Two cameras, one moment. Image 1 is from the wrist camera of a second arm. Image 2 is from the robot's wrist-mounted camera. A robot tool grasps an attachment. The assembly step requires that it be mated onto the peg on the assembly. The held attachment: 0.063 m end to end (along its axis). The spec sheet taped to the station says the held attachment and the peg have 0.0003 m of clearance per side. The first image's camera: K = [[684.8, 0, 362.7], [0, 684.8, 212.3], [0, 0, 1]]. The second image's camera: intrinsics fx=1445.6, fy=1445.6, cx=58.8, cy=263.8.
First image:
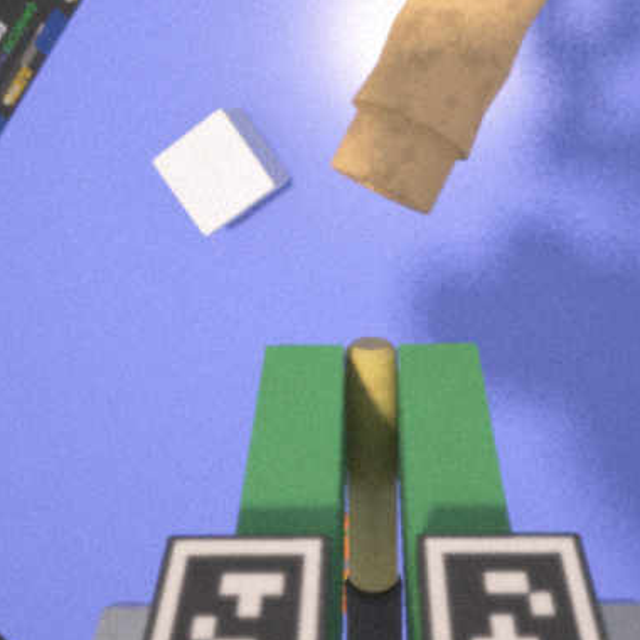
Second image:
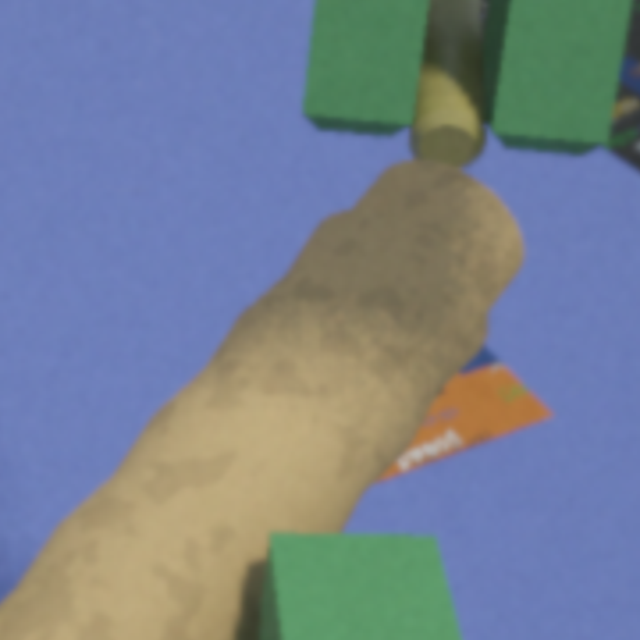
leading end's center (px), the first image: (378, 190)
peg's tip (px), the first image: (370, 343)
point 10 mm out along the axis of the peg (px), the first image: (370, 277)
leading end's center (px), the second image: (448, 223)
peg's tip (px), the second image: (447, 147)
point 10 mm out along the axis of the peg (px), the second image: (447, 204)
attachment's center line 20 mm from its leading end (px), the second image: (325, 376)
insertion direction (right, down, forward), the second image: [0.20, -0.62, 0.76]
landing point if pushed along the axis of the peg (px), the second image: (446, 79)
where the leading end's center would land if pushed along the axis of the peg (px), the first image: (380, 364)
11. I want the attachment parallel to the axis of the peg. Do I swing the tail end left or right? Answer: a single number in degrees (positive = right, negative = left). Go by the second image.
29
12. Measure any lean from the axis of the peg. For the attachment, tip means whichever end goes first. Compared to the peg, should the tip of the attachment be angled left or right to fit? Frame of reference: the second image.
Left.
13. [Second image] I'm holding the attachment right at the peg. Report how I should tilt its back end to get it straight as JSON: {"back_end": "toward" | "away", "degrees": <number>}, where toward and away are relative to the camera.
{"back_end": "toward", "degrees": 8}
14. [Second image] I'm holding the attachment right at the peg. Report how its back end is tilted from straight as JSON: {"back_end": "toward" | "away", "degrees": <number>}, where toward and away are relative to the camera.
{"back_end": "away", "degrees": 8}
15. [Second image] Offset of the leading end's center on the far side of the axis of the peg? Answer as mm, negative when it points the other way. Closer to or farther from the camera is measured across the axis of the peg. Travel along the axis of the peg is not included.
-8.2
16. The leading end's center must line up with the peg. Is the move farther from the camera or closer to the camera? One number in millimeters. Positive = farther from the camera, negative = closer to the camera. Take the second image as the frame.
8.2
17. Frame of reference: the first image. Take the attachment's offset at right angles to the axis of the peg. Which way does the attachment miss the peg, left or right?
right
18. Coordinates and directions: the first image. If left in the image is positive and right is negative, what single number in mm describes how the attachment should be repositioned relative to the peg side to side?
+1.3 mm
